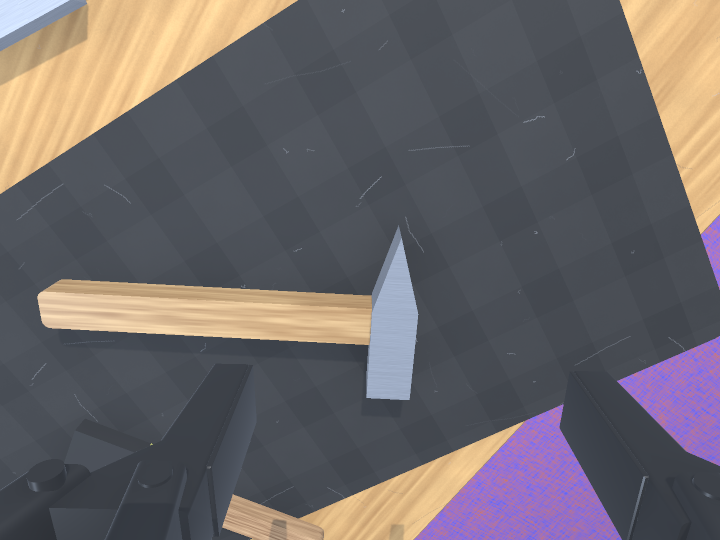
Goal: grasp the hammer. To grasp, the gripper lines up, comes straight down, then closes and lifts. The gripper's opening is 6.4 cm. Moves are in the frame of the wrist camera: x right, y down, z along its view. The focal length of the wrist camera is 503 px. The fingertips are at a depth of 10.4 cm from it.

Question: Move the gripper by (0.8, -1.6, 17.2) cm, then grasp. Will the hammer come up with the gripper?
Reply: Yes.

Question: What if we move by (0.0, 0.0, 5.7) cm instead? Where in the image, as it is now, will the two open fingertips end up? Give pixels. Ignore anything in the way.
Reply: (291, 350) and (492, 354)

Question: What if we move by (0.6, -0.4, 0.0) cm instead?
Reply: (283, 374) and (592, 381)

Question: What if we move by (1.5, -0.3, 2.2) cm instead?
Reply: (332, 359) and (587, 365)

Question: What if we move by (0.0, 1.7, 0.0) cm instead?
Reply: (255, 476) and (564, 483)

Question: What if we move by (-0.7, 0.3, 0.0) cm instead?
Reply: (222, 406) and (531, 412)

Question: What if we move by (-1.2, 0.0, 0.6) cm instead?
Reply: (205, 386) and (497, 393)

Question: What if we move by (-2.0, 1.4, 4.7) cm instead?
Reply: (222, 401) and (434, 406)
